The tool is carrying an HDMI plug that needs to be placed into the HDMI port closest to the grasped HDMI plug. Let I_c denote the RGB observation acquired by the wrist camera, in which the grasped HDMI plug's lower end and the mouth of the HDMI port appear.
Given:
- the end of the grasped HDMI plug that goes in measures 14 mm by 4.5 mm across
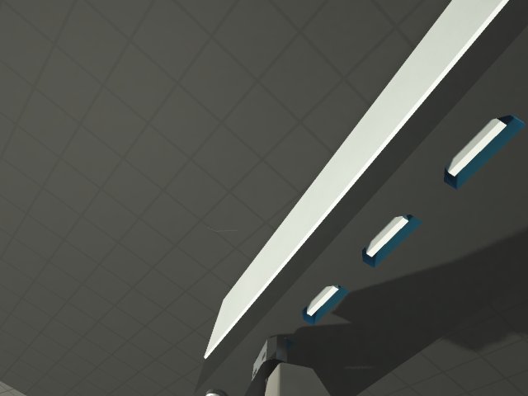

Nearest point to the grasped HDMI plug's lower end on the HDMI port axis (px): (272, 356)
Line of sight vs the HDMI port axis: 54°
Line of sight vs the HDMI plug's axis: 47°
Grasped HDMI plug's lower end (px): (268, 354)
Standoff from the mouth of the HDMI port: 1.2 mm
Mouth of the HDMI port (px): (272, 352)
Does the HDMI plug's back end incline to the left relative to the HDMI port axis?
No
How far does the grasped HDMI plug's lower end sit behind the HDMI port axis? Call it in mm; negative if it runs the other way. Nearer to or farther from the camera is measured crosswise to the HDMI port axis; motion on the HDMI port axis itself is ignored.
-0.7
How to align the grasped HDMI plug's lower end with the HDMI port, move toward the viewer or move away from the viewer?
Away
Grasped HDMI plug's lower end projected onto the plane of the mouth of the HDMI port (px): (268, 350)
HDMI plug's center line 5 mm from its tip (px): (267, 369)
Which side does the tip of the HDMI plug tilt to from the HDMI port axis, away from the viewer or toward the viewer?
Away
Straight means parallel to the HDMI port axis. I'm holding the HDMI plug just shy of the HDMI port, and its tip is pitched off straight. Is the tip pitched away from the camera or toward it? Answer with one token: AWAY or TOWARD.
AWAY
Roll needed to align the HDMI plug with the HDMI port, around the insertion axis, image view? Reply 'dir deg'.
cw 9
